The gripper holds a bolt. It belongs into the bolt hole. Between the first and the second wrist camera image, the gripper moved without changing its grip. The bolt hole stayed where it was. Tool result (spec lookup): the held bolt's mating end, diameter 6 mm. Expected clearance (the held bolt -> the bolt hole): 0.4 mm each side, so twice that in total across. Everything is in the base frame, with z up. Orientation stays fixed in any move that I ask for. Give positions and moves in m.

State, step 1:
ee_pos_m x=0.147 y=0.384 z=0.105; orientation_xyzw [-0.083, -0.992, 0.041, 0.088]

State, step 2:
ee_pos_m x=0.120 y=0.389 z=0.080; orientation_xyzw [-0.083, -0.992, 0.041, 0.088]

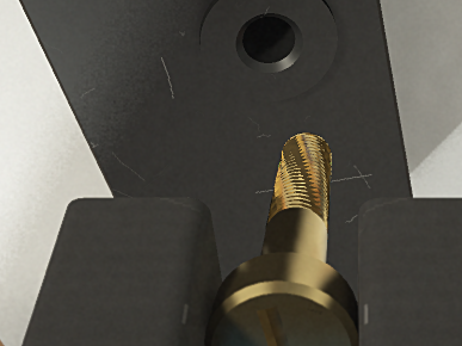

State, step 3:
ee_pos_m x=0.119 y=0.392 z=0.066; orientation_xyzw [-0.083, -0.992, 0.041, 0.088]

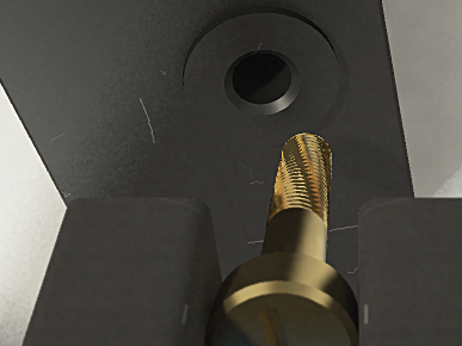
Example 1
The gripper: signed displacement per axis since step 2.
x=-0.001 y=0.003 z=-0.014

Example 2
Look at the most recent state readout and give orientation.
[-0.083, -0.992, 0.041, 0.088]

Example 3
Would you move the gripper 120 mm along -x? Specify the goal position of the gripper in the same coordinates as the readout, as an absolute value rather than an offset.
x=-0.001 y=0.392 z=0.066
